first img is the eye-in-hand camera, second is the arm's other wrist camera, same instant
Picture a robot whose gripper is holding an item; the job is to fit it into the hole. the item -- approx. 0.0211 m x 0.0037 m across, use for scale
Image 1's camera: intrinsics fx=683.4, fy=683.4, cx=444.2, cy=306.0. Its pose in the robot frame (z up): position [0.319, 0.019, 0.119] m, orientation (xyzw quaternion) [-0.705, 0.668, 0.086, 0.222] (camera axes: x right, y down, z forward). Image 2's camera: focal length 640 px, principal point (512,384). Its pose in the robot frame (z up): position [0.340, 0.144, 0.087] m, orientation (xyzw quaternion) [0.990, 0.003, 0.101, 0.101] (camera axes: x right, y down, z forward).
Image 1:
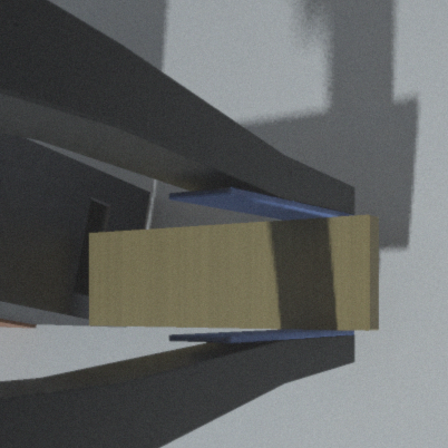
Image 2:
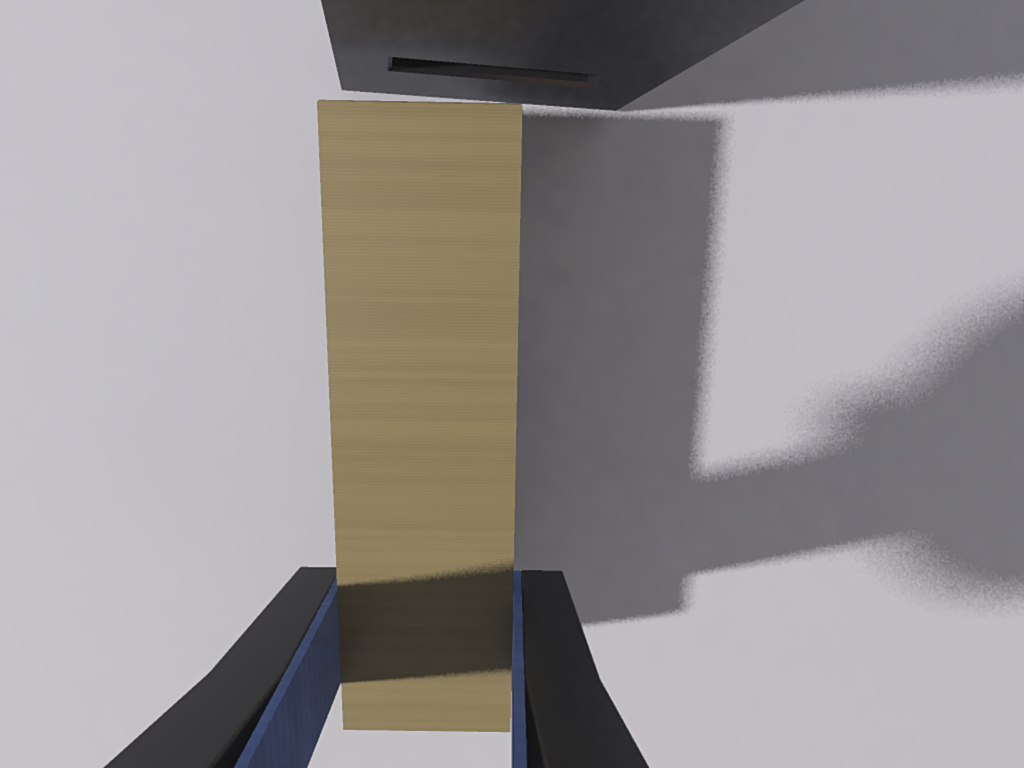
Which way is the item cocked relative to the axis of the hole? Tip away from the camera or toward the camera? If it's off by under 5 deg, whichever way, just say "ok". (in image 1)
ok
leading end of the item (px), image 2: (422,105)
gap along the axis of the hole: 3.8 mm
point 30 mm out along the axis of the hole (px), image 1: (187,243)
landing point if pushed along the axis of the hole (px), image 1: (84,279)
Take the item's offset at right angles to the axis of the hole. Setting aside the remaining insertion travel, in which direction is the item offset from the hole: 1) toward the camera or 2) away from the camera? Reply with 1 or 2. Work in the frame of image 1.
1
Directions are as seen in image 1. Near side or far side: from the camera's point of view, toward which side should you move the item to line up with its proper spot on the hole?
Far side
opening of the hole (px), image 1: (92,247)
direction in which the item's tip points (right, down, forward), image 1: [-0.90, 0.00, 0.43]
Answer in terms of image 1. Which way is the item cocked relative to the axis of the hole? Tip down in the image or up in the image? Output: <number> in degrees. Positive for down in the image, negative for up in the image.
0.5
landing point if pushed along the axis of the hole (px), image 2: (422,65)
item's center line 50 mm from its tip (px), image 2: (426,545)
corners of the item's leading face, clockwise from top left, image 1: (88,233), (102,234), (102,325), (88,325)
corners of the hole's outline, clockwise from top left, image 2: (392,58), (600,76), (587,86), (391,70)
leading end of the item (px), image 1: (95,279)
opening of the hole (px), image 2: (496,73)
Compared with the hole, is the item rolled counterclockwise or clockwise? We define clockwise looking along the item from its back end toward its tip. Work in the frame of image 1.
counterclockwise
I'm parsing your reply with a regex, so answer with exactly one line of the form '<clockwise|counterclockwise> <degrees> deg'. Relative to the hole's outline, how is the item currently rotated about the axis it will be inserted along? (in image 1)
counterclockwise 11.4 deg
